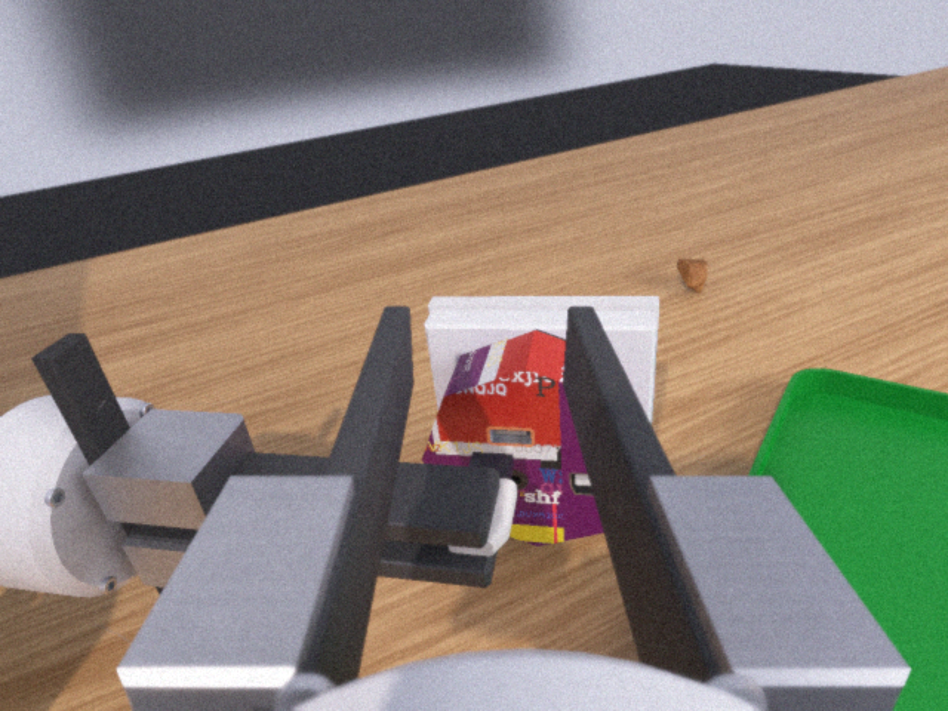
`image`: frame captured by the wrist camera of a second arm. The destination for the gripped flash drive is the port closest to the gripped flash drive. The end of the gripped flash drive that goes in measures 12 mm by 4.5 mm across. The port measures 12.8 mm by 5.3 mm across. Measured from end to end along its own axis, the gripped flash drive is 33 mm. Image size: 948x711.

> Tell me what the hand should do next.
Move the gripped flash drive 3.5 mm right. Then push it straight in.
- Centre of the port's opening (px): x=510, y=436
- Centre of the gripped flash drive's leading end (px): x=493, y=458
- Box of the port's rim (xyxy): [489, 429, 531, 444]
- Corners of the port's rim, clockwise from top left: x=489, y=429, x=530, y=430, x=531, y=444, x=490, y=442
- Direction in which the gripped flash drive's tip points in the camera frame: [0.20, -0.52, 0.83]
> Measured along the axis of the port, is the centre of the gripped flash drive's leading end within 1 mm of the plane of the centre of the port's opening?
No
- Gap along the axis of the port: 11.2 mm
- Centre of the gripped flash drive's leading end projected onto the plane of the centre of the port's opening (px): x=499, y=434
